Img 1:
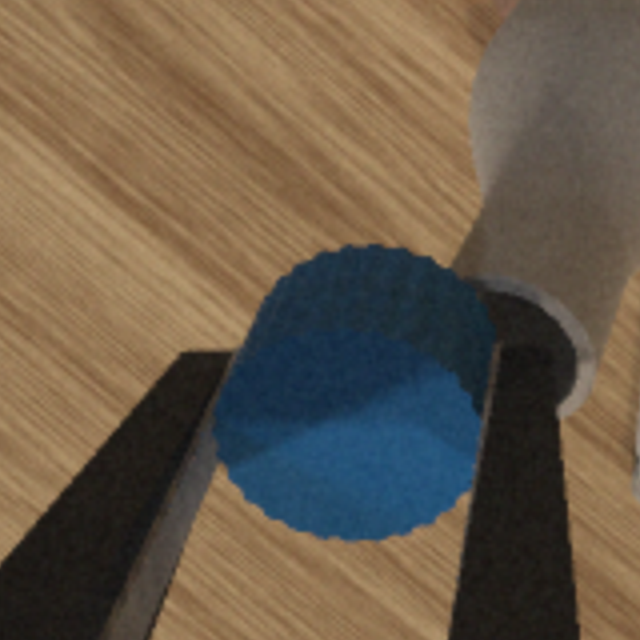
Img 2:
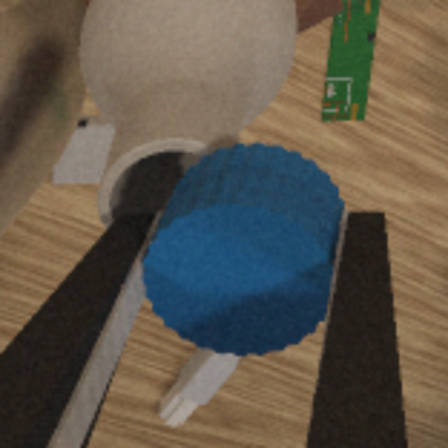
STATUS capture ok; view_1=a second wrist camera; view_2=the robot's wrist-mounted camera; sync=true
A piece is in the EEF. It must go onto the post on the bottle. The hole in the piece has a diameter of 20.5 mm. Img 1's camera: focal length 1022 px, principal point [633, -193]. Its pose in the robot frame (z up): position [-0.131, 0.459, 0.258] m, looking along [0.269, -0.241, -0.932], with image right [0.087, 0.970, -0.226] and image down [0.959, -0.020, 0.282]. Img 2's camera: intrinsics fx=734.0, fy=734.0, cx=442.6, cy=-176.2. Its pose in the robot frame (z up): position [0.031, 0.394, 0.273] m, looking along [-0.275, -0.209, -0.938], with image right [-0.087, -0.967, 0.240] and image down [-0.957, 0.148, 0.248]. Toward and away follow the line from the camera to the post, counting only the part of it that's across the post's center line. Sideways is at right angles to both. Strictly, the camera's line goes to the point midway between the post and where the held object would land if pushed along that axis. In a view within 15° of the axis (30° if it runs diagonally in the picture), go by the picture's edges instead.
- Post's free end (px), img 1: [506, 353]
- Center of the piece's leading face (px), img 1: [376, 346]
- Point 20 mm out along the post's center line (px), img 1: [428, 532]
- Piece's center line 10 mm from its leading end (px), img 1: [351, 428]
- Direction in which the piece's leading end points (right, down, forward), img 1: [-0.01, -0.27, 0.96]
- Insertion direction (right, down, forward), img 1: [0.23, -0.28, 0.93]
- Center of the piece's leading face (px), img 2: [259, 215]
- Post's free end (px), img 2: [168, 198]
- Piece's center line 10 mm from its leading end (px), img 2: [241, 275]
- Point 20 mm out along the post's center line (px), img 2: [150, 319]
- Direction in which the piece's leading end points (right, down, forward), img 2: [-0.01, -0.27, 0.96]
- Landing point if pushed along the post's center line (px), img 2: [259, 195]
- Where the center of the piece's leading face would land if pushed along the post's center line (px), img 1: [394, 316]
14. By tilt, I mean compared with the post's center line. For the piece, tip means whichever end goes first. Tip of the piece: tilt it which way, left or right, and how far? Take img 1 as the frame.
11.8° to the right
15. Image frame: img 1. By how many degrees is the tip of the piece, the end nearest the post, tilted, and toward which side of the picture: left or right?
11.8° to the left
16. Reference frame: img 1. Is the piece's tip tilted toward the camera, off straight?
No.
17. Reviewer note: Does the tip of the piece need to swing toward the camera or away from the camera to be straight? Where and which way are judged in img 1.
The tip needs to swing 6.6° toward the camera.
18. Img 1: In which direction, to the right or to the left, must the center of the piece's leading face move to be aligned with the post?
Right
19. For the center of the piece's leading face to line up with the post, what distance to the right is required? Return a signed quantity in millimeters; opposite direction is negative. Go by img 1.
+12.4
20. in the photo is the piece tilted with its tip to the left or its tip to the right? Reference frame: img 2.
right
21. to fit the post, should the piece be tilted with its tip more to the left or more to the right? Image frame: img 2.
left
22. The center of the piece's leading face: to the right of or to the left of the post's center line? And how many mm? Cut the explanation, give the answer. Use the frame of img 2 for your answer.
12.8 mm right
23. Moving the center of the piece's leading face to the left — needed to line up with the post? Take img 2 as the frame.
Yes
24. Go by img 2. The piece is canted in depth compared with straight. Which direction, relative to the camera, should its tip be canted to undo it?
Away from the camera
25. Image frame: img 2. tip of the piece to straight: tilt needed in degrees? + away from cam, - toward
+2.9°
